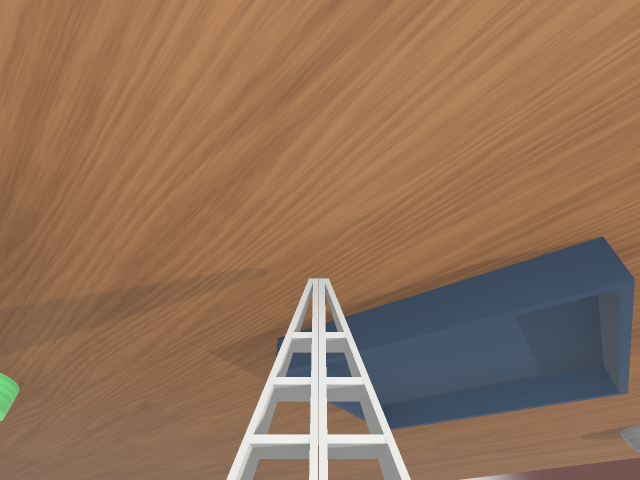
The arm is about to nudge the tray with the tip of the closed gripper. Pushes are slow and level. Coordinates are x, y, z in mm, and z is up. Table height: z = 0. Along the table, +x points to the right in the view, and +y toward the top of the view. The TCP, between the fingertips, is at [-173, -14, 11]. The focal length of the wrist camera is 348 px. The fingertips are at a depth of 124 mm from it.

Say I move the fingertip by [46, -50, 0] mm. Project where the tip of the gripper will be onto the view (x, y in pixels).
[418, 344]

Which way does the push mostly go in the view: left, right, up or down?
right

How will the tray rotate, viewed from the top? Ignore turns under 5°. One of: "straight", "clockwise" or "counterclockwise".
straight
